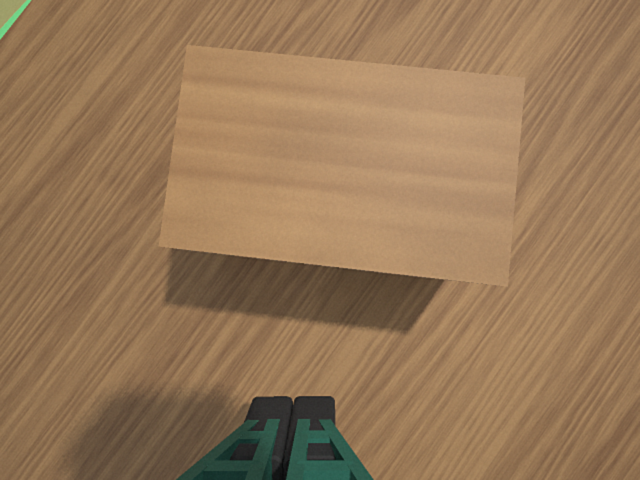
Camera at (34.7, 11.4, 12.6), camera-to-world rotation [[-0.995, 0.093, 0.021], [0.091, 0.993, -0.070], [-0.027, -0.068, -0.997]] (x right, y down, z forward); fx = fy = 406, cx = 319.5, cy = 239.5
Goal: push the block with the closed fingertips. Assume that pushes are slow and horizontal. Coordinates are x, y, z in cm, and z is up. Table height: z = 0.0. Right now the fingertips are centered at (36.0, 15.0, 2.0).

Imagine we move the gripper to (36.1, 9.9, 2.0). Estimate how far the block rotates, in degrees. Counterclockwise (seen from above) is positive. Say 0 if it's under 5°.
-16

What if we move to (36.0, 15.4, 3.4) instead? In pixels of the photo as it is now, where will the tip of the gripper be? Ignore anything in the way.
(290, 458)

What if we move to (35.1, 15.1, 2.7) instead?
(327, 427)
